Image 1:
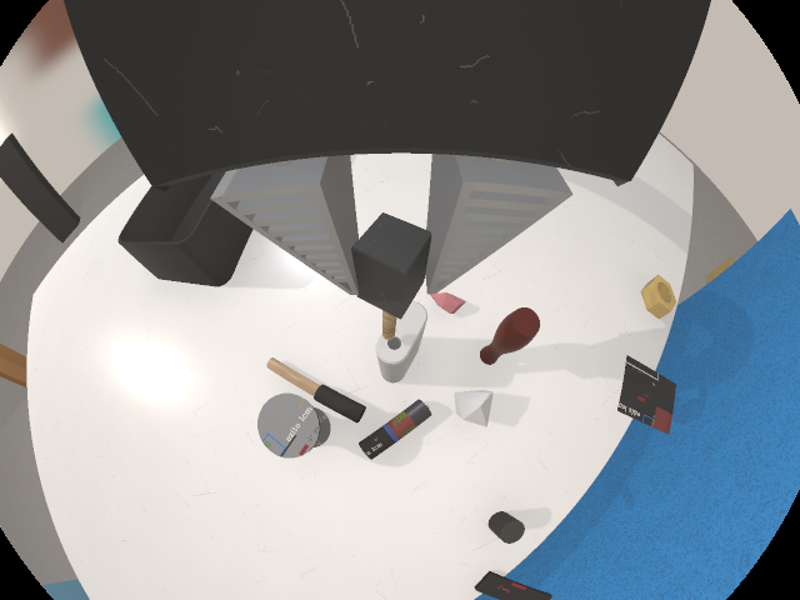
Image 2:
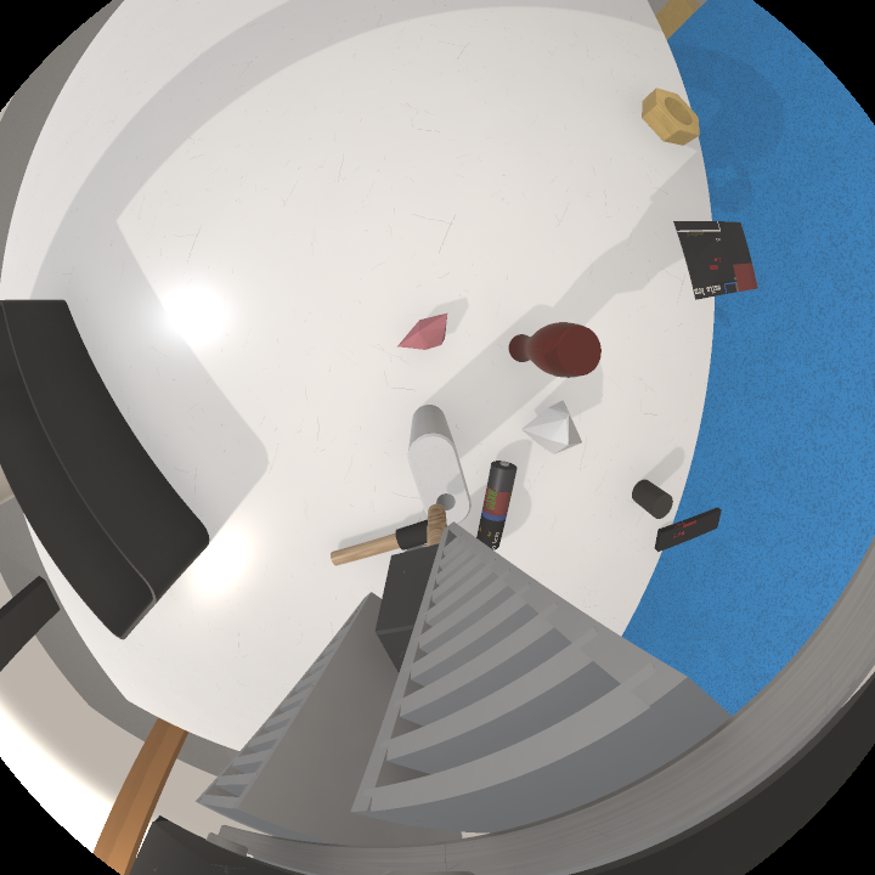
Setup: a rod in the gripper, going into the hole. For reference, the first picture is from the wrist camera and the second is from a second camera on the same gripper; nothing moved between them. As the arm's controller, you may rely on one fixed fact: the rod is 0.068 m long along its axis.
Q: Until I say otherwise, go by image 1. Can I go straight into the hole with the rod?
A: Not yet. Tilt the rod's back end 2° to the left and 5° toward the viewer, pivoting on its leading end. Move the rod 2.8 mm to the right and 2.4 mm toward the viewer. Then slide it straight in.
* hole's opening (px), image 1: (394,343)
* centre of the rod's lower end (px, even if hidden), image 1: (388,334)
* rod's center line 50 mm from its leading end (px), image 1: (391,275)
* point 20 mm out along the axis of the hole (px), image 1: (394,329)
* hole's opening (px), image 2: (446,502)
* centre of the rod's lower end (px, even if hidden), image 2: (436,511)
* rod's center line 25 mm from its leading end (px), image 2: (437,545)
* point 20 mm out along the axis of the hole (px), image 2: (450,530)
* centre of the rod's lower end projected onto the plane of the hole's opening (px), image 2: (435,503)
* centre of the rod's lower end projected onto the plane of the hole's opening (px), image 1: (388,338)
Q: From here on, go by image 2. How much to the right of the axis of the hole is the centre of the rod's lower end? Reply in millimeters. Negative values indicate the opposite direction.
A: -3.7
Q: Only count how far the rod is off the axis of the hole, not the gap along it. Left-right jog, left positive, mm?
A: -3.7 mm
